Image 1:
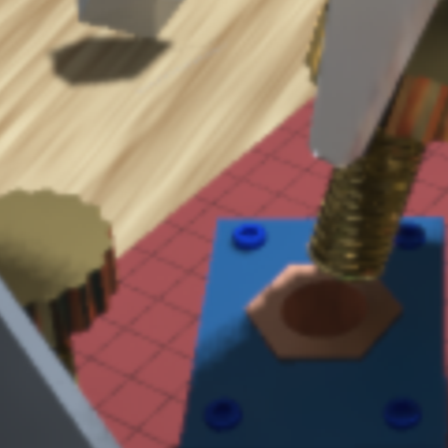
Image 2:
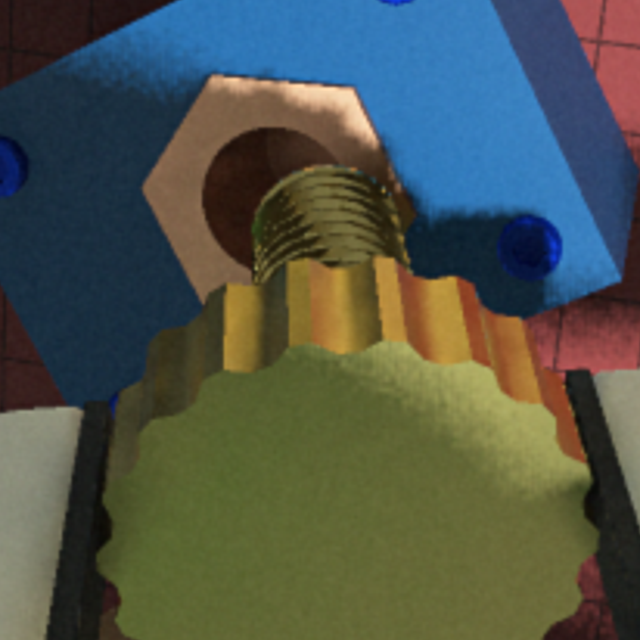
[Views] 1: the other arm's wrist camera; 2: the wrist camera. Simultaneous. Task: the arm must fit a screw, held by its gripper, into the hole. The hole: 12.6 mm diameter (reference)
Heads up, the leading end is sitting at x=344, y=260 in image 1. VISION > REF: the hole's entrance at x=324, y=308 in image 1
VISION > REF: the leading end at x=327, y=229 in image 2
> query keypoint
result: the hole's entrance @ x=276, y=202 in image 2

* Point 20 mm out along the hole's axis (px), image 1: x=317, y=199
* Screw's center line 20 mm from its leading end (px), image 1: x=384, y=145
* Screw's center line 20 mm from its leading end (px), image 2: x=337, y=371
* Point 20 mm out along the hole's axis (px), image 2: x=205, y=273
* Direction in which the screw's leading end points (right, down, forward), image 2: [-0.08, -0.50, 0.86]
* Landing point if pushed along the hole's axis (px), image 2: x=341, y=212
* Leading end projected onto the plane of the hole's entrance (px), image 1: x=345, y=288
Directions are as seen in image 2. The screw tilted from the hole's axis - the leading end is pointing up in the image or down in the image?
Up
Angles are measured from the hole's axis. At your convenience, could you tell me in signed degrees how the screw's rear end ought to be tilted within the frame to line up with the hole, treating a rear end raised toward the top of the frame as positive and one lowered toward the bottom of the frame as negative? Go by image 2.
+13°
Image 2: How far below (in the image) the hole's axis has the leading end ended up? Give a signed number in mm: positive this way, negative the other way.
+0.6
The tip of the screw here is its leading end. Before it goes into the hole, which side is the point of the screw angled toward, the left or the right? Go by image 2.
It's angled toward the left.
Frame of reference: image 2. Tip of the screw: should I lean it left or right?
Right.
